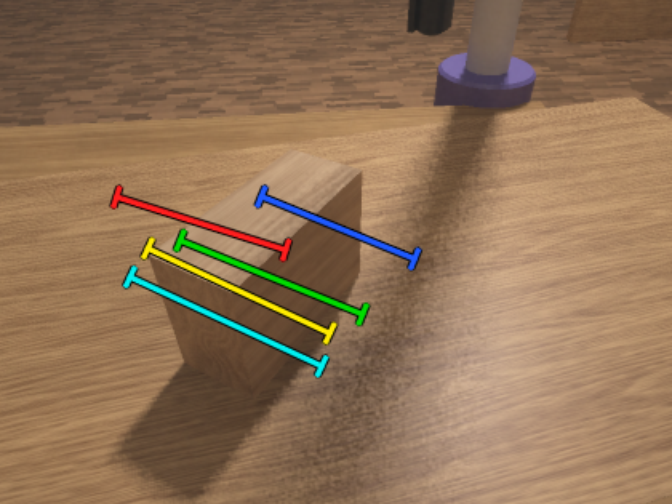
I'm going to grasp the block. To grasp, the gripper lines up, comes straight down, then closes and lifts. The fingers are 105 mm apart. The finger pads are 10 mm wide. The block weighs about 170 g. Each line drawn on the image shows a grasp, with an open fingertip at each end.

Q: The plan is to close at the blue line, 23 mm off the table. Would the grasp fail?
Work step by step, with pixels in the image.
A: Open fingertips: (261, 196) and (414, 258)
Way in: clear.
The fingers overlap it by 45 mm from their tips.
They meet a corner or a slope.
That's too steep for friction to hold.
Answer: Yes
